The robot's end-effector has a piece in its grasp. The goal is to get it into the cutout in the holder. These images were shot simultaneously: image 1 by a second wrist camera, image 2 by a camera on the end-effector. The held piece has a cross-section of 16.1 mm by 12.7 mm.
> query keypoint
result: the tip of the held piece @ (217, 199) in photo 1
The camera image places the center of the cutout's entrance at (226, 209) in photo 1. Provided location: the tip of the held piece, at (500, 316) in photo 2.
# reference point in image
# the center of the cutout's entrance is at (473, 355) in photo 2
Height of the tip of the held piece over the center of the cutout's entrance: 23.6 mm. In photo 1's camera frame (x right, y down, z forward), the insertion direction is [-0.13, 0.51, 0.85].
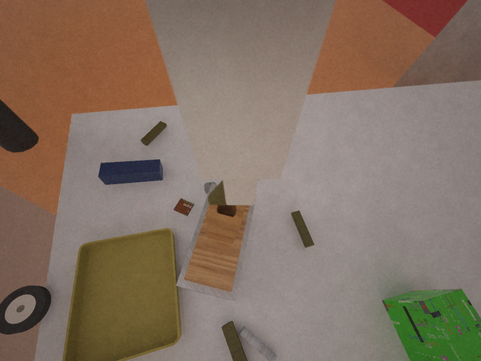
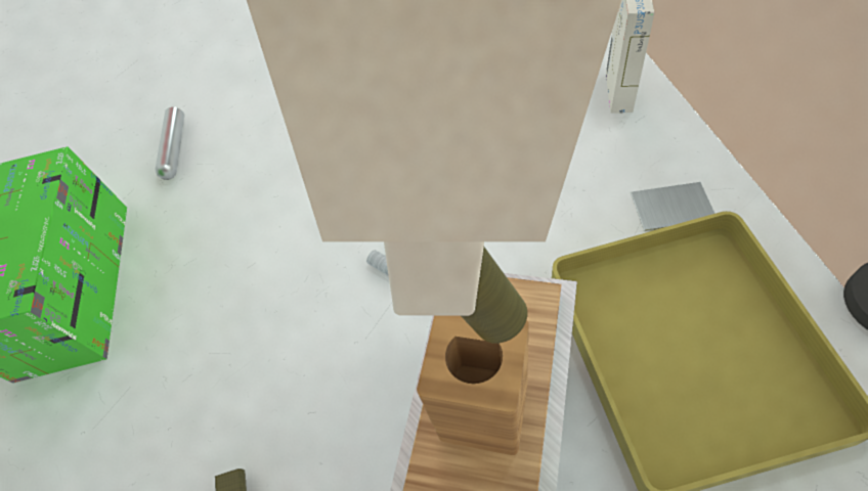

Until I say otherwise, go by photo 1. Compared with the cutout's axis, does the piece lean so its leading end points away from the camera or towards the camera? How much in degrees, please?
Away, 2.2 deg

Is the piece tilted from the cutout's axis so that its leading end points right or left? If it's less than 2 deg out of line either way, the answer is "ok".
Left

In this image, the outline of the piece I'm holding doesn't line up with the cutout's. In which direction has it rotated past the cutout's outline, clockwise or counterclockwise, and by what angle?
Counterclockwise, 19.7°.

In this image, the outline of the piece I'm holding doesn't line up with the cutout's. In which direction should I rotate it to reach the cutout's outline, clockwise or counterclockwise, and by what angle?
Clockwise, 19.7°.

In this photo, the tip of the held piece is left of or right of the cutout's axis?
Left

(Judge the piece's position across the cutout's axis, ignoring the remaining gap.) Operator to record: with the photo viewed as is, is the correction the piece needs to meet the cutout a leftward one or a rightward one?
Rightward

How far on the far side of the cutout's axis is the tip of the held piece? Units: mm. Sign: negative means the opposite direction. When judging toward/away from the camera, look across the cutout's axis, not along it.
-2.3

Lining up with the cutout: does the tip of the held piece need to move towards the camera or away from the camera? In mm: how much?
Away, 2.3 mm
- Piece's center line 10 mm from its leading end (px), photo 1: (222, 195)
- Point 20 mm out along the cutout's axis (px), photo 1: (228, 200)
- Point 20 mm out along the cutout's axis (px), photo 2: (468, 329)
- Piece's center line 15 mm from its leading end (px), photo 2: (479, 291)
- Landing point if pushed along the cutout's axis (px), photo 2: (502, 349)
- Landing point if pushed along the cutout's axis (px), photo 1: (216, 210)
